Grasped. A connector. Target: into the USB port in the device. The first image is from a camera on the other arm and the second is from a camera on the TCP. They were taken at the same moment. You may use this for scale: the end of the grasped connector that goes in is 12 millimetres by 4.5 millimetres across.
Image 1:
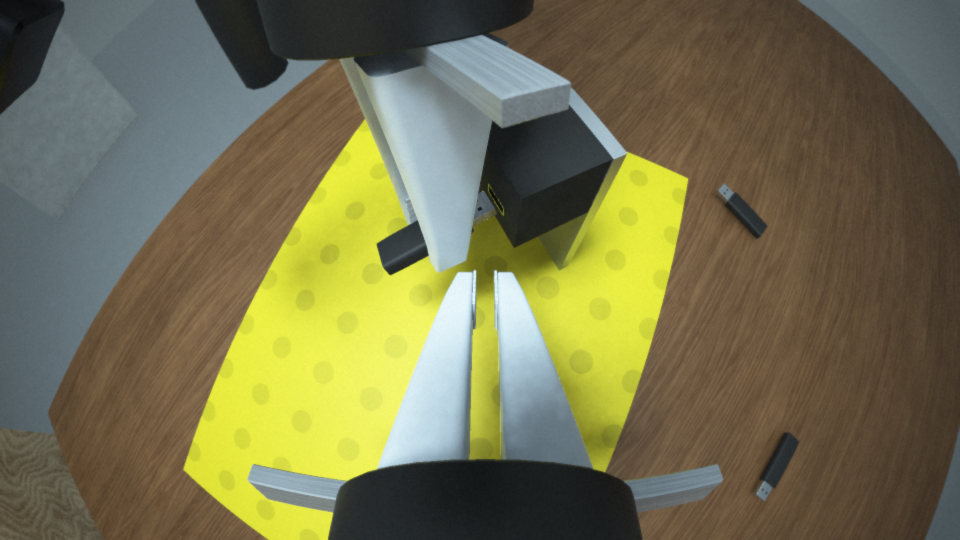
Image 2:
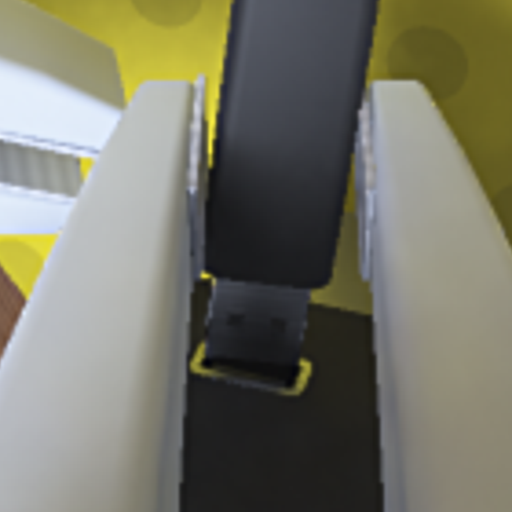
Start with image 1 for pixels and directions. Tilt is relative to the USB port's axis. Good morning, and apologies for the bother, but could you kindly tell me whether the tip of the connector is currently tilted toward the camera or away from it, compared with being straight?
Toward
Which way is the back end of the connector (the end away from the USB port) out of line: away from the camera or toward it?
Away from the camera
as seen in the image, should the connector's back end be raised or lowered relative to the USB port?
it should be raised.
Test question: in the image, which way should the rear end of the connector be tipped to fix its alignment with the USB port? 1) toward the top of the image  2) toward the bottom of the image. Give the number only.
1
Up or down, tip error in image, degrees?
Up 3°
